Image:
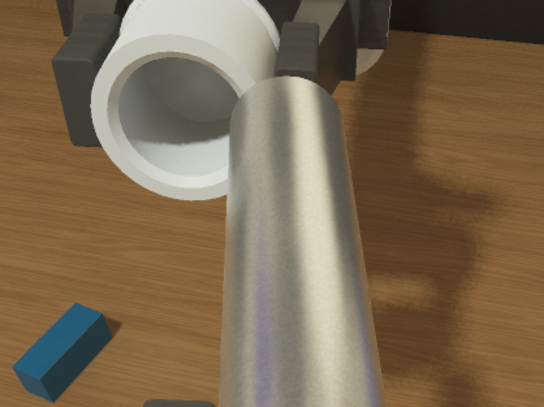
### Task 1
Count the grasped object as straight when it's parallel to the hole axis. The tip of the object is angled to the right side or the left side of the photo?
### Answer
It is angled to the left side.

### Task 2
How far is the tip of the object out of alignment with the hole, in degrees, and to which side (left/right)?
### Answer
6 degrees, left

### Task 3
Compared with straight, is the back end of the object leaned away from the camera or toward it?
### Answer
Away from the camera

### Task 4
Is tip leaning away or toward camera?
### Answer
toward

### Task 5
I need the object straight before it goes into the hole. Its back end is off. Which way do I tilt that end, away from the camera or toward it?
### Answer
Toward the camera.

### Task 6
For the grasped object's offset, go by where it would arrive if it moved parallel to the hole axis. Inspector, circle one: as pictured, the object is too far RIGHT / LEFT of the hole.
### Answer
Right

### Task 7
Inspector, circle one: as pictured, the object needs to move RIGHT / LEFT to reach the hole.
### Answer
Left

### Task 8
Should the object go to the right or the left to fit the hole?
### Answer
It should go to the left.

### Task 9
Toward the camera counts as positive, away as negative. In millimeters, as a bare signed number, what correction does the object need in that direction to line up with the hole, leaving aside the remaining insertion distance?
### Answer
-10.4

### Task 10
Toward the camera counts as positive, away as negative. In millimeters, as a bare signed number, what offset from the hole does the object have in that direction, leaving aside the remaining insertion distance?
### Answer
10.4
